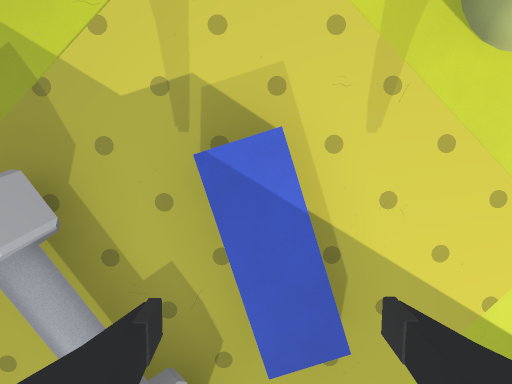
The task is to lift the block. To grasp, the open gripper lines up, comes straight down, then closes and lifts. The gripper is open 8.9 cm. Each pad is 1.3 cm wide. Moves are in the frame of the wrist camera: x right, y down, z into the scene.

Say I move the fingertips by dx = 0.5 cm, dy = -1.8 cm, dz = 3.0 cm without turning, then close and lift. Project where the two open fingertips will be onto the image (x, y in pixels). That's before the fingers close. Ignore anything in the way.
[188, 258] and [370, 257]

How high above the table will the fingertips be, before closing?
3.0 cm

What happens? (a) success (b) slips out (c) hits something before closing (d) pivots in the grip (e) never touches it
e

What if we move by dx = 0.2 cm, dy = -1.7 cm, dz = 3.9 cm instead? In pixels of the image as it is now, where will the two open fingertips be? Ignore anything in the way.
[185, 257] and [358, 256]
